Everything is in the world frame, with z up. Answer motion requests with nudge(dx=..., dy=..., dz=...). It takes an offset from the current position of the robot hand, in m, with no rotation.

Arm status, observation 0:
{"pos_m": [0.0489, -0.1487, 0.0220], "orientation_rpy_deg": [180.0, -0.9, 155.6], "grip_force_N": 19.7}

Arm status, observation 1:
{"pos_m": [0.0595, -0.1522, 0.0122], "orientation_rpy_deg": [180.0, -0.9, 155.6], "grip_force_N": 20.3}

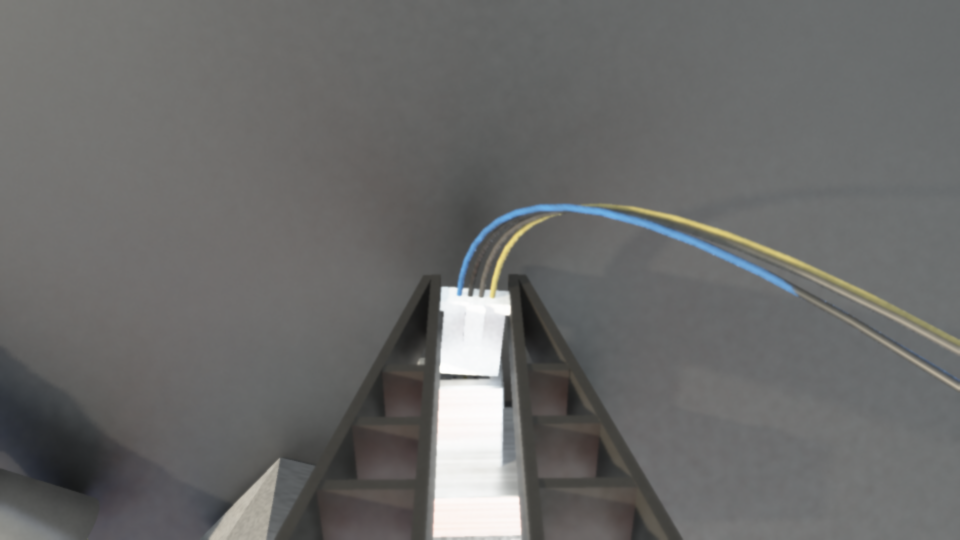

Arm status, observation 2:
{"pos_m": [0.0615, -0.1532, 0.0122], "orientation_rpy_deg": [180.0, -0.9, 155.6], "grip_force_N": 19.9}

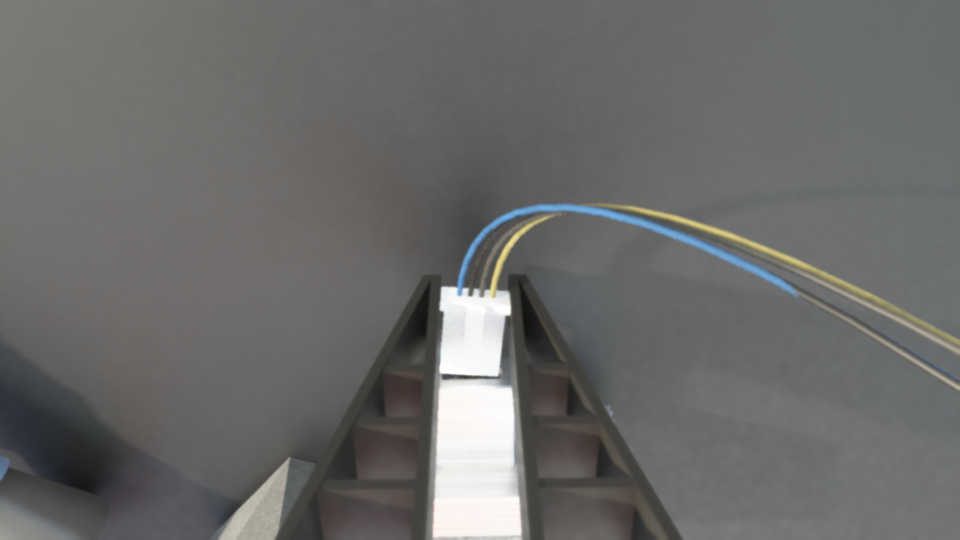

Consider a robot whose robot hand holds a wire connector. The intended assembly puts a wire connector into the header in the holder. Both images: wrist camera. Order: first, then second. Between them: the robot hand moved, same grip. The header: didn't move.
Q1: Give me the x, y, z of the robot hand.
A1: [0.0615, -0.1532, 0.0122]
